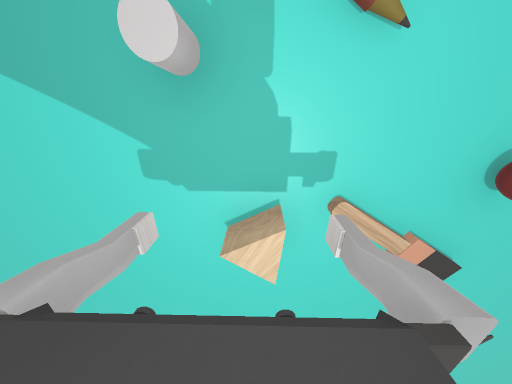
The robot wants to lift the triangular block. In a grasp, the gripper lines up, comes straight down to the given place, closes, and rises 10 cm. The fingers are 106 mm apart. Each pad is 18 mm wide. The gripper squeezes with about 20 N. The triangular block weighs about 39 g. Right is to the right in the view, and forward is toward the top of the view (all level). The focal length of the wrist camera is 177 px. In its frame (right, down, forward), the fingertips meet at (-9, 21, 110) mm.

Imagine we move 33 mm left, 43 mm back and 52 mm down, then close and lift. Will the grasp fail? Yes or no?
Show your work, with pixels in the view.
Open fingertips: (160, 231) and (267, 232)
Their height above the table: 12 mm
Way in: a finger hits the triangular block at (271, 246).
Answer: Yes
